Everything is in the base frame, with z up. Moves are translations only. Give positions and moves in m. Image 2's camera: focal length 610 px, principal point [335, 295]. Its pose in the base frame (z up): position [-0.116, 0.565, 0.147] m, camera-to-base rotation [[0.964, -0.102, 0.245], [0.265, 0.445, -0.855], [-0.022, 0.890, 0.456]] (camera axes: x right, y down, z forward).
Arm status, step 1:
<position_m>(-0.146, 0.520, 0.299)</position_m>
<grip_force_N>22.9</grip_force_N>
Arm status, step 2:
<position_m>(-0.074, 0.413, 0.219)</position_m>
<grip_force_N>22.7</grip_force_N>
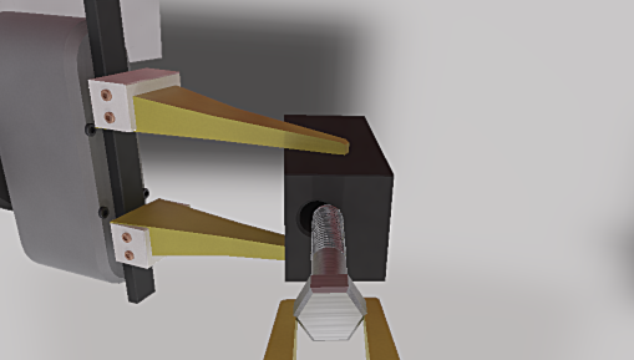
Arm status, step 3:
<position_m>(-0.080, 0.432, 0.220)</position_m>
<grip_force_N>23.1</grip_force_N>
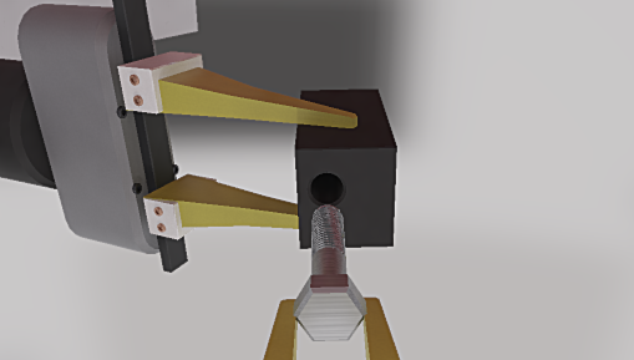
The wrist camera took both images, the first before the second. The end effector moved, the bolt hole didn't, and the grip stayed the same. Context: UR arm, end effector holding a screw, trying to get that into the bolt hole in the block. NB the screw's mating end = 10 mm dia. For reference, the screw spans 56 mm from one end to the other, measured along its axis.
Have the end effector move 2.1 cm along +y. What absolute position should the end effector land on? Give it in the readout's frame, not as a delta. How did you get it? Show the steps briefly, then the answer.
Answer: Now at (-0.080, 0.432, 0.220)
Move by (0.000, 0.021, 0.000)
x: -0.080 + 0.000 = -0.080
y: 0.432 + 0.021 = 0.453
z: 0.220 + 0.000 = 0.220
Answer: (-0.080, 0.453, 0.220)
